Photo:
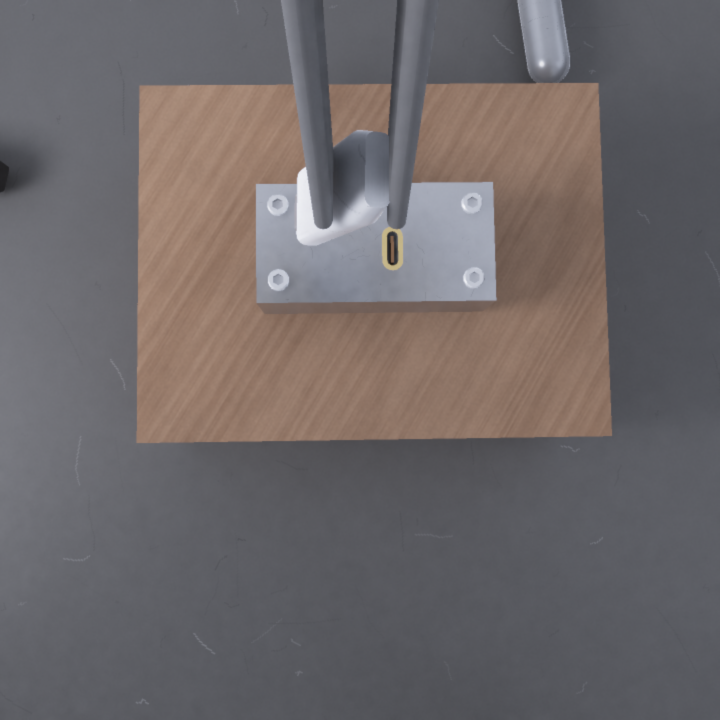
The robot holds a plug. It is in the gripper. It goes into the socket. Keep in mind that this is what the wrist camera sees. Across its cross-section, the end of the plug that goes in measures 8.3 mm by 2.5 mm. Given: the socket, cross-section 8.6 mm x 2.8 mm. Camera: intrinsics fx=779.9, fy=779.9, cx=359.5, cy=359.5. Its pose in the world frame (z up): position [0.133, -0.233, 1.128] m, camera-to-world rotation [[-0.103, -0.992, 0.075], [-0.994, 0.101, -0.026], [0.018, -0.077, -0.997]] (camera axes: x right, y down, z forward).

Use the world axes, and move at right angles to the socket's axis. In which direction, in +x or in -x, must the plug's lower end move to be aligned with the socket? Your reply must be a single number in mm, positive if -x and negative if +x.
3

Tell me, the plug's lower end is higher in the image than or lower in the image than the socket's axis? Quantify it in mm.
Higher, 1 mm

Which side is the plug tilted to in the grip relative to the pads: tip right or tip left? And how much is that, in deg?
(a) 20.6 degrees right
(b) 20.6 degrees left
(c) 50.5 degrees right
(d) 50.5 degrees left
b

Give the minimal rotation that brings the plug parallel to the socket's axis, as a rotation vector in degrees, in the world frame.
[-19, 7, 0]

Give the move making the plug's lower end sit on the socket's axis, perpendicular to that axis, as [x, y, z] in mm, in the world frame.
[-2.7, -20.9, 0.0]

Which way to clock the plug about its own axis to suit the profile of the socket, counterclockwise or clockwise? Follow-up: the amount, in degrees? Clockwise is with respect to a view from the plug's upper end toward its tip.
Counterclockwise, 0.9 degrees

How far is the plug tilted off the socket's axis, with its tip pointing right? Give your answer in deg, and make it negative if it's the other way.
-19.5

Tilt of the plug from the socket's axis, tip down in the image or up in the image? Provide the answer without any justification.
Up

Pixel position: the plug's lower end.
[300, 213]

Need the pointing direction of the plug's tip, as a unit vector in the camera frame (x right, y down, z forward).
[-0.35, -0.02, 0.94]

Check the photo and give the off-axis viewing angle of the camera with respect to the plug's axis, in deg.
18.7 degrees

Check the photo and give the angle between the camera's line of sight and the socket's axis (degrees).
13.0 degrees

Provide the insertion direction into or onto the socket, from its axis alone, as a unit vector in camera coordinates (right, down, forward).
[-0.02, 0.08, 1.00]

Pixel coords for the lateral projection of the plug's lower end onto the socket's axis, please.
[401, 216]

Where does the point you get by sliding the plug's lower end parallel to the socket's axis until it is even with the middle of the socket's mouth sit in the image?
[307, 245]

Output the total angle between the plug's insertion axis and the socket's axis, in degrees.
20.3 degrees
